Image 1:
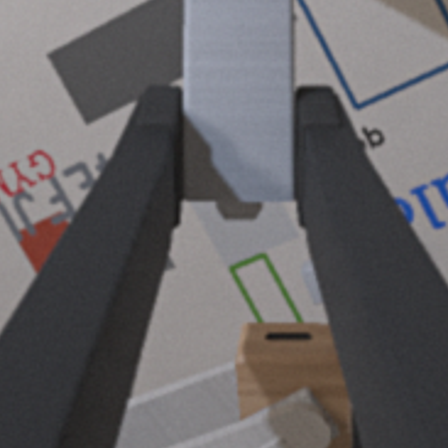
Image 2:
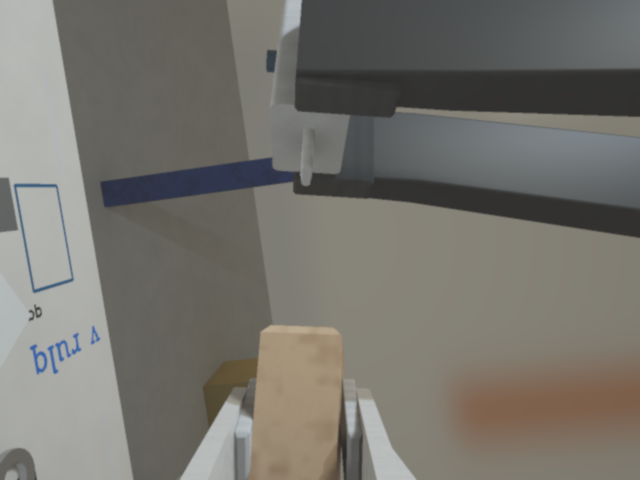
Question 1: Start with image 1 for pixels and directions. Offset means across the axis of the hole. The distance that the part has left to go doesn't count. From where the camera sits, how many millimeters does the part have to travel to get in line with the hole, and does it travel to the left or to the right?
6.9 mm, to the right
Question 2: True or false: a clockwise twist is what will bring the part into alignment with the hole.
True
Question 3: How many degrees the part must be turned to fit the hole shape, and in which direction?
6.8° clockwise
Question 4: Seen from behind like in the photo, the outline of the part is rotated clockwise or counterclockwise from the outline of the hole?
counterclockwise
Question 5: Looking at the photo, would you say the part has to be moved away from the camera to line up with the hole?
No
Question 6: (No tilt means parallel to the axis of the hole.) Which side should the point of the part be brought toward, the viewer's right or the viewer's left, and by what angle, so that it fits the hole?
The viewer's right, 4.5°
